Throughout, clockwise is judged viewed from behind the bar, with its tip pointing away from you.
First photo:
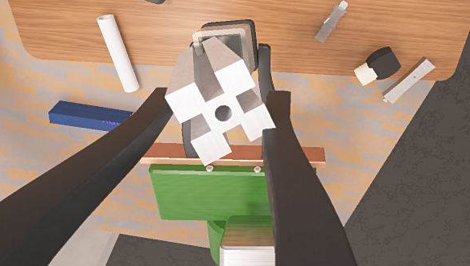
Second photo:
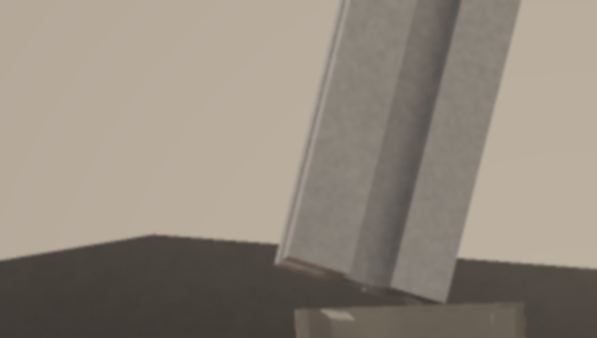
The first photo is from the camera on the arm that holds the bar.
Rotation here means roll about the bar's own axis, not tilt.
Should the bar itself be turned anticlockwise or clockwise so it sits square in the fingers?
clockwise
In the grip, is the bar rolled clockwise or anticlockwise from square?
anticlockwise
